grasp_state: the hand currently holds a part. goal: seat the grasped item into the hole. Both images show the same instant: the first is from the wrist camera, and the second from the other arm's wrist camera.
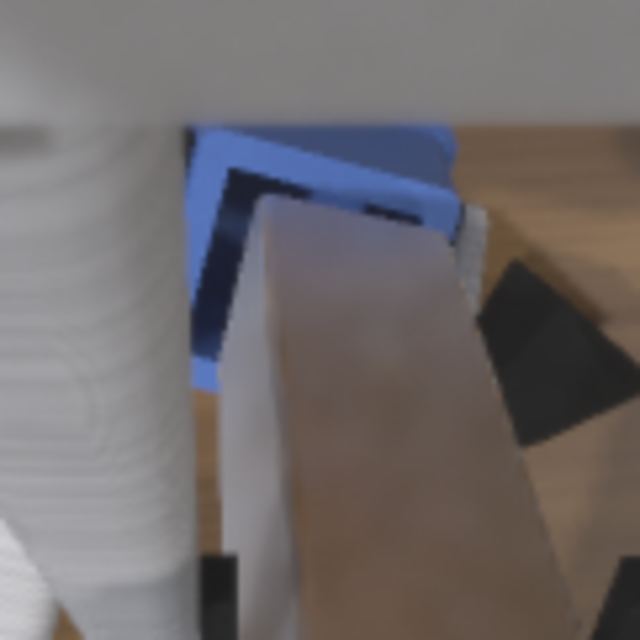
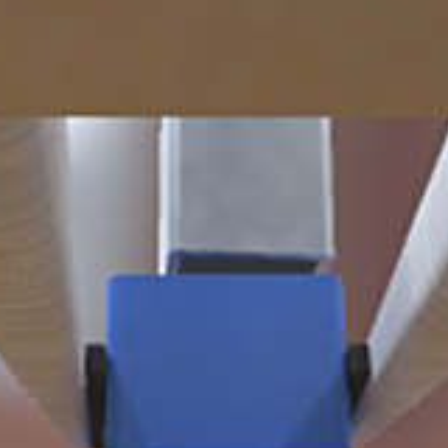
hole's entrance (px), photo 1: (299, 286)
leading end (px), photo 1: (331, 306)
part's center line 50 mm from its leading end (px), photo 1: (366, 514)
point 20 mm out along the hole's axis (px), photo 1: (303, 355)
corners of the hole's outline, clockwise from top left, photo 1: (229, 166), (424, 217), (365, 399), (179, 352)
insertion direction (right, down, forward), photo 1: [0.01, -0.53, 0.85]
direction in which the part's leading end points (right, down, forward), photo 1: [-0.01, -0.53, 0.85]
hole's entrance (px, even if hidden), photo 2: (216, 314)
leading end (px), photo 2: (241, 283)
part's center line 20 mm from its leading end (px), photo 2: (240, 142)
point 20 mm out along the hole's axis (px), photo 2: (213, 170)
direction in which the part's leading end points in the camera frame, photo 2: [-0.02, 0.97, -0.25]
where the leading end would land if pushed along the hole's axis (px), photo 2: (242, 315)
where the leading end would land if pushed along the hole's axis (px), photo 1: (330, 292)
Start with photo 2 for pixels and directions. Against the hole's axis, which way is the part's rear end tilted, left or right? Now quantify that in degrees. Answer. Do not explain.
right, 1°
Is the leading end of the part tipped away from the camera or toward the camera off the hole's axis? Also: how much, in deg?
0°
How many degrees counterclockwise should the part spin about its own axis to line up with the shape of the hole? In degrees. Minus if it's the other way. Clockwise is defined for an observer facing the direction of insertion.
-2
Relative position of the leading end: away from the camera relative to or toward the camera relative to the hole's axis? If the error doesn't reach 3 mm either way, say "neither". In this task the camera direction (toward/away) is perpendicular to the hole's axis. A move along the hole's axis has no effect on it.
neither
